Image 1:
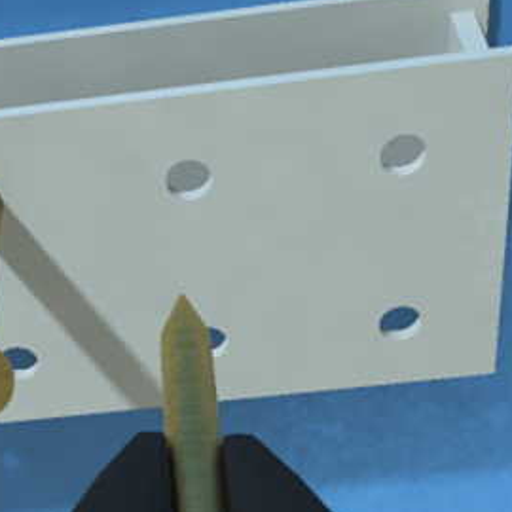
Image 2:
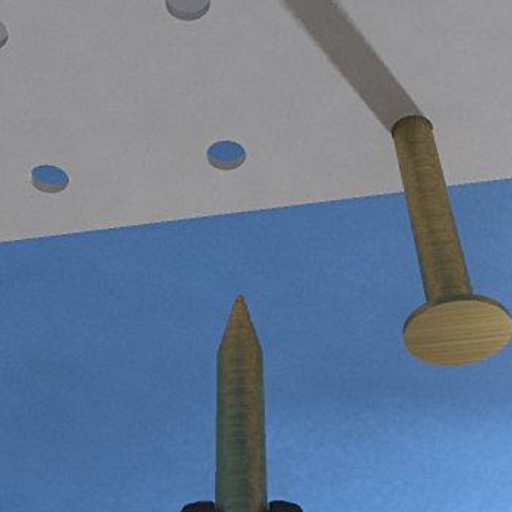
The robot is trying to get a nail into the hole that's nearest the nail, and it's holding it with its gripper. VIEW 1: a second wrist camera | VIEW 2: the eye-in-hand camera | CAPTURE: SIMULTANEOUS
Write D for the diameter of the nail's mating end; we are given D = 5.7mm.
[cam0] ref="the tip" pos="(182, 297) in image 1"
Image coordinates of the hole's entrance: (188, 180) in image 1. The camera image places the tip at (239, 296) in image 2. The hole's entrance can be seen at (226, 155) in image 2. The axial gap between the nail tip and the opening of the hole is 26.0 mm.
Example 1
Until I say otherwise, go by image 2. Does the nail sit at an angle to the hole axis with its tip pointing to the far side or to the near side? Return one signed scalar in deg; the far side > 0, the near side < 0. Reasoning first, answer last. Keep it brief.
If it were straight, the nail would be seen about 51° from end-on
It's seen about 55° from end-on
Its tail end leans 55 - 51 = 4° to the far side, so its tip points to the near side
Answer: -4
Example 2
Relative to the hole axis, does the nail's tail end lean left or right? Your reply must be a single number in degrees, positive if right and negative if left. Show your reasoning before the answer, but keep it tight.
Tip at (239, 296)
20 mm back along its center line: (240, 443)
If it were straight, that would be at (240, 437)
The difference has a component of 0.4 px right
At about 8.87 px/mm, that's 0.4 / 8.87 = 0.0 mm
Its tail end leans asin(0.0 / 20) = 0° that way
Answer: 0
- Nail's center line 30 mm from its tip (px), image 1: (194, 463)
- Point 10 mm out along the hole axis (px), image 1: (192, 223)
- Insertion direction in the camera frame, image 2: [0.00, -0.66, 0.75]
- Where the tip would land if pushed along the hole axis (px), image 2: (238, 158)
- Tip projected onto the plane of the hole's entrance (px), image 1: (174, 175)
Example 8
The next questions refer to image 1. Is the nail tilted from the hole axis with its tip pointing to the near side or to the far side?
Far side
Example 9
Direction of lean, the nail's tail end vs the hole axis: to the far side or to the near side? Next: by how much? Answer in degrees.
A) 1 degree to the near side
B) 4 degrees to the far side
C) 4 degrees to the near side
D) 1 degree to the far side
C
